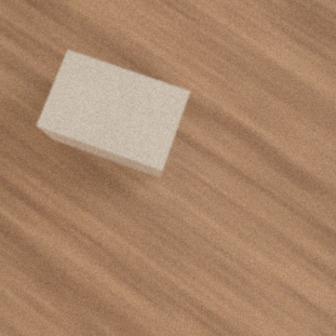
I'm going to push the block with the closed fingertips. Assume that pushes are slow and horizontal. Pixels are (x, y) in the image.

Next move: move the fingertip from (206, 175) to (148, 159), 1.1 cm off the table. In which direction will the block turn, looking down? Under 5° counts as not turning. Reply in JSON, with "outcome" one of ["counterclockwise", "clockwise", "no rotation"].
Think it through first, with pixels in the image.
In the image, it goes mostly left.
The center of mass is at (116, 117).
The push's line passes below the center of mass.
Pushing left, below the center of mass, turns it clockwise.
Answer: {"outcome": "clockwise"}
